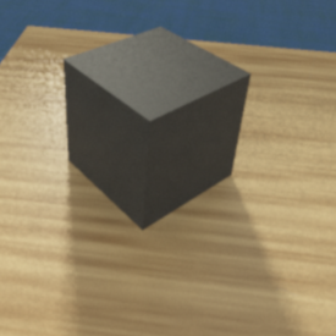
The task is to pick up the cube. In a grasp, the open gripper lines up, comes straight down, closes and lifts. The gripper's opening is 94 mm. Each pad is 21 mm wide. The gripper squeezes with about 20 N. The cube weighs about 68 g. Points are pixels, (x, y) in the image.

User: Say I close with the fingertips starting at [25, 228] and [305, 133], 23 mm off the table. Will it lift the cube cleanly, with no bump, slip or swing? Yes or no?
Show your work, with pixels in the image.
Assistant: Way in: clear.
The fingers overlap it by 19 mm from their tips.
They meet a corner or a slope.
That's too steep for friction to hold.
Answer: No
